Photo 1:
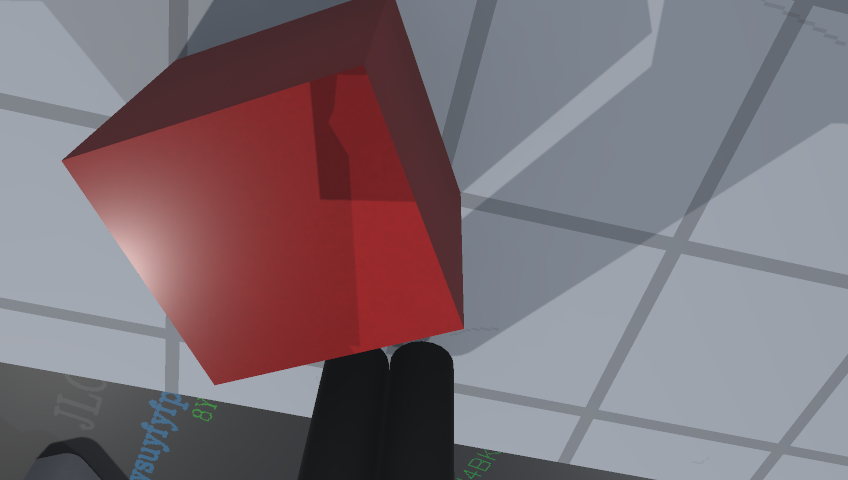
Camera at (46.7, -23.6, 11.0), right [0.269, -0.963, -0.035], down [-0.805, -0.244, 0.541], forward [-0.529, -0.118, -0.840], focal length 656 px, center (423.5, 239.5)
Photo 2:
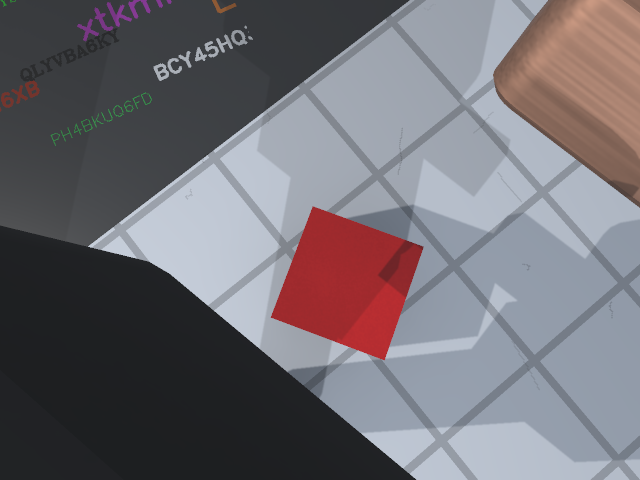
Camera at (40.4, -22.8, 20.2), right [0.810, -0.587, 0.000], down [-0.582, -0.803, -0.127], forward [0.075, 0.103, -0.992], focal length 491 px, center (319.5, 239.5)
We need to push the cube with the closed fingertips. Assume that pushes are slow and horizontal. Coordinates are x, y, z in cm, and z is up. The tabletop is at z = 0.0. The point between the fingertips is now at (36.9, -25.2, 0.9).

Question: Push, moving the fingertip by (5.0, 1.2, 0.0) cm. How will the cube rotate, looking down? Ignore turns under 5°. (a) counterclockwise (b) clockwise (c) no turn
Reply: a
